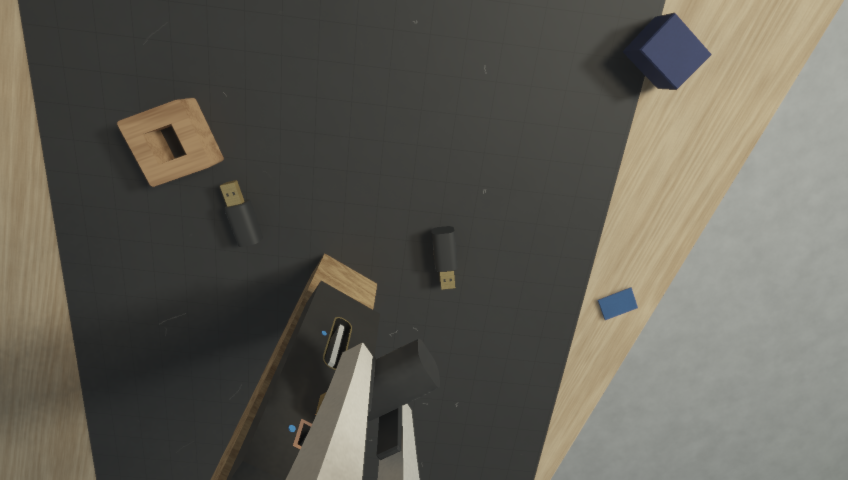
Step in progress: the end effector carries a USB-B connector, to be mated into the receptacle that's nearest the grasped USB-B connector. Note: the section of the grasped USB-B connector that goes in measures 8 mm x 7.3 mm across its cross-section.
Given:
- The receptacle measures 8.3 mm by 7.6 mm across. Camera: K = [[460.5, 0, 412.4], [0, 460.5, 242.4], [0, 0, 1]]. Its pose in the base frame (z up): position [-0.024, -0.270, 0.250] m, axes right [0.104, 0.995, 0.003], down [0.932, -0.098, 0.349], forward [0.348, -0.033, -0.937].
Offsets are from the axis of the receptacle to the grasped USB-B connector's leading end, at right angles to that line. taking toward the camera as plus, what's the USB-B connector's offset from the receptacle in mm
-5.2 mm

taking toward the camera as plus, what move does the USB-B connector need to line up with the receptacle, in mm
+5.2 mm

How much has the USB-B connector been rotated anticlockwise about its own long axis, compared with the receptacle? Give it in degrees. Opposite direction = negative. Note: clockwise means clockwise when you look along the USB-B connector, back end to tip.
+1

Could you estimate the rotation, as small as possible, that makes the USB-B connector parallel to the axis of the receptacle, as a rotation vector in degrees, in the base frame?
[0, 0, 27]

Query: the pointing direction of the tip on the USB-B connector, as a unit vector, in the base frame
[0.41, -0.91, 0.00]

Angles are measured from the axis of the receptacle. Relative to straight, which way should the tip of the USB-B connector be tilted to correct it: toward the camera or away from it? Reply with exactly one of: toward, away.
away

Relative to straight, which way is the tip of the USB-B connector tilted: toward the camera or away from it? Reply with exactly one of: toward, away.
toward

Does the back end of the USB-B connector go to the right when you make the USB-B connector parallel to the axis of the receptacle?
no

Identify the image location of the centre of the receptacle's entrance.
(312, 439)

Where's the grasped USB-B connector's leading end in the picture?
(324, 413)

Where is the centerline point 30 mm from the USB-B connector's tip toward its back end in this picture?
(413, 369)

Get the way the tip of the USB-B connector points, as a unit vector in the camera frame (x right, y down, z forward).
[-0.87, 0.47, 0.17]

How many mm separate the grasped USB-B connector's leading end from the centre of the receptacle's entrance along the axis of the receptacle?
5.2 mm

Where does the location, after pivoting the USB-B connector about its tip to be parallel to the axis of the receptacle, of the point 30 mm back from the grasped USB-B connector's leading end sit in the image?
(378, 338)

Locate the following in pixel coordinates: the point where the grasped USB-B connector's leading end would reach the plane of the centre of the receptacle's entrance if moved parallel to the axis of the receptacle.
(315, 425)
